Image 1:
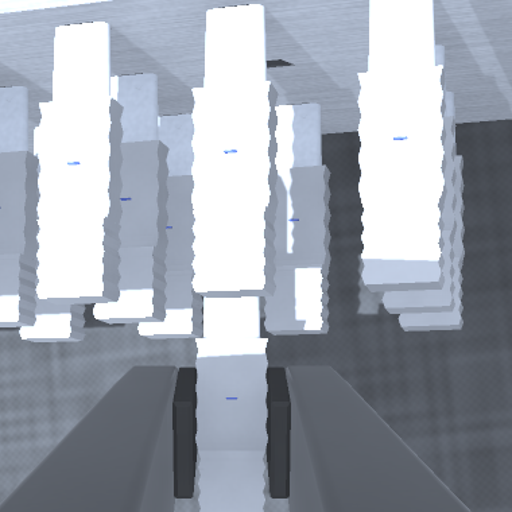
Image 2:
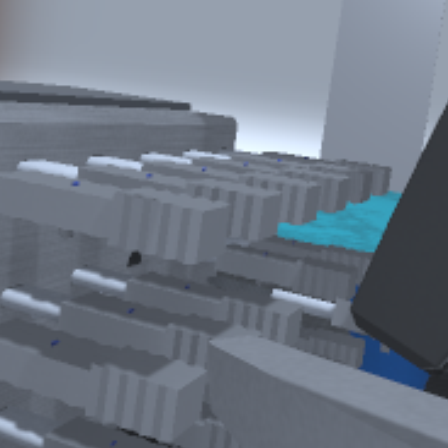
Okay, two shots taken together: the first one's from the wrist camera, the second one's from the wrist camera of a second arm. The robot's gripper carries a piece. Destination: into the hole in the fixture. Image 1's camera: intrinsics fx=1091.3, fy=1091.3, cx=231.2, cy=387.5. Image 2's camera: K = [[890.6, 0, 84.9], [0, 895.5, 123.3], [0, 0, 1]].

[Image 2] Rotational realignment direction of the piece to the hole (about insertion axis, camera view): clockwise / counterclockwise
counterclockwise
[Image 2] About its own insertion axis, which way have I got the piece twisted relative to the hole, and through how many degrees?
Clockwise, through 15.2 degrees.
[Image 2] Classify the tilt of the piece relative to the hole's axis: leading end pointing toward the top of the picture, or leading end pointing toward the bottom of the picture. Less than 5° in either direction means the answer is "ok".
ok
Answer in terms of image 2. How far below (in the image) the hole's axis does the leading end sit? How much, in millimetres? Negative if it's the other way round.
0.6
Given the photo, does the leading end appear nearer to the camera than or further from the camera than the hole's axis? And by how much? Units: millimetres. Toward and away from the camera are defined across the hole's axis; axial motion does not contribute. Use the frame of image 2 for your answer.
Nearer, 5.0 mm
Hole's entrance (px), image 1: [269, 64]
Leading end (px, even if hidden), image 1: [231, 181]
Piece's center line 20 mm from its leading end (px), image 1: [231, 331]
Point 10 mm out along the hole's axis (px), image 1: [269, 137]
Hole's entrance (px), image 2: [134, 258]
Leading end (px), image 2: [208, 279]
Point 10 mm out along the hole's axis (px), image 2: [187, 271]
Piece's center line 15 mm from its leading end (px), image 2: [299, 303]
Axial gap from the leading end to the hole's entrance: 15.7 mm
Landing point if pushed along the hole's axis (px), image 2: [122, 258]
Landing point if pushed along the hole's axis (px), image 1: [232, 66]
